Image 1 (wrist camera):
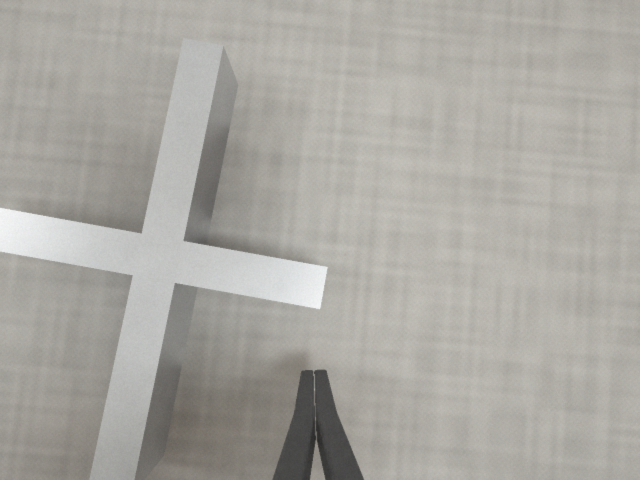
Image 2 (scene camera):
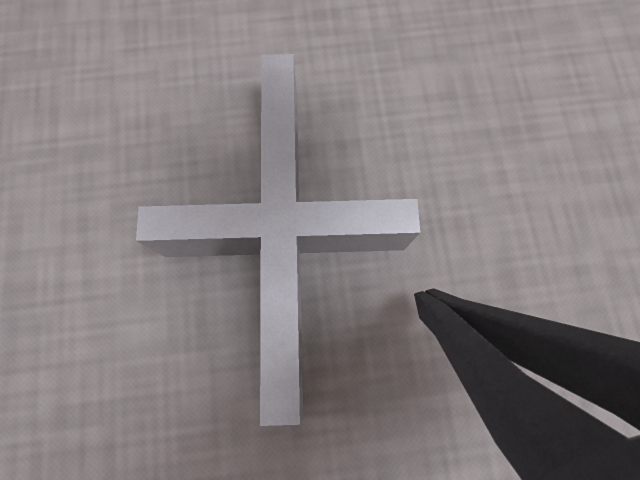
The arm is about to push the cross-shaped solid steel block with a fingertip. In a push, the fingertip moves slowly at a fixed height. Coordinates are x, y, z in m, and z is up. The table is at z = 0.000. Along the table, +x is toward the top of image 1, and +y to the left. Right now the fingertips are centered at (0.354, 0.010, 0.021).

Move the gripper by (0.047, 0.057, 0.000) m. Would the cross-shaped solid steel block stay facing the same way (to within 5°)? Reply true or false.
true

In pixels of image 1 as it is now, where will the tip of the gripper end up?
(156, 250)
